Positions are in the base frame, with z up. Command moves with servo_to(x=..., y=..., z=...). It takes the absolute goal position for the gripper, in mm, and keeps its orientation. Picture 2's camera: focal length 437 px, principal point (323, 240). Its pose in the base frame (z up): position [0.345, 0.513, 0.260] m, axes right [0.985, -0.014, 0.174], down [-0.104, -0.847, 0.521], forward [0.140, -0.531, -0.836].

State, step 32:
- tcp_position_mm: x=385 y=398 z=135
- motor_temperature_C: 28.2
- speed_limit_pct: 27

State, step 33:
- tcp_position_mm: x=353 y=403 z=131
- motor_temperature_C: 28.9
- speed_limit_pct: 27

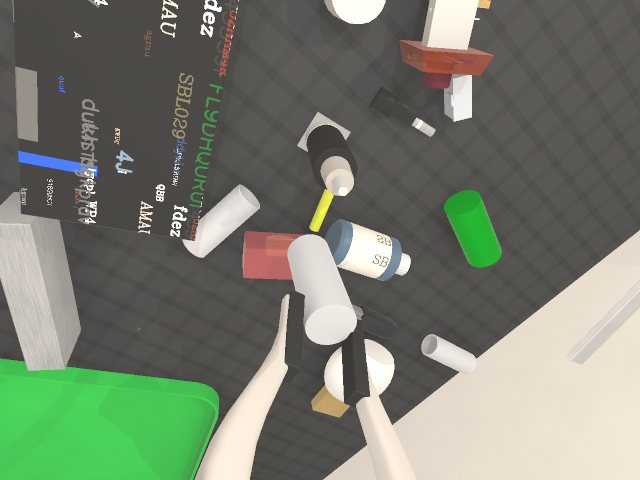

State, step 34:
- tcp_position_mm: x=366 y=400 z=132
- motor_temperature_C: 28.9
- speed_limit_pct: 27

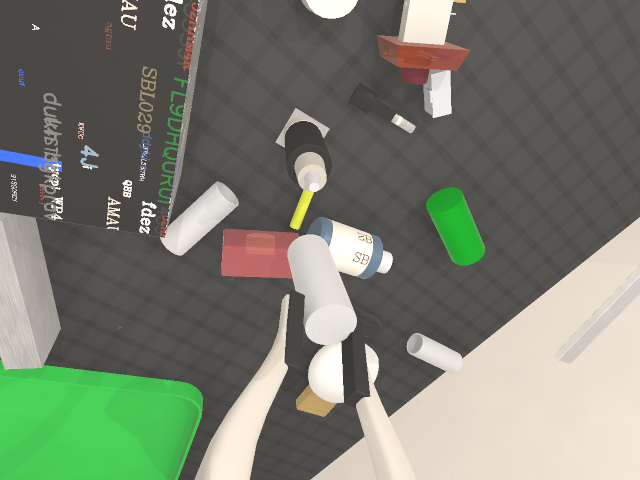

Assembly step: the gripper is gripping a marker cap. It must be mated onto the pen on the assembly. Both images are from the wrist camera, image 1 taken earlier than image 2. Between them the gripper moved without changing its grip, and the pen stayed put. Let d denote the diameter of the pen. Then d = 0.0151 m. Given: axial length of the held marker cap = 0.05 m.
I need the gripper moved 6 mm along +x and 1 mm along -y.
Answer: servo_to(x=372, y=399, z=132)
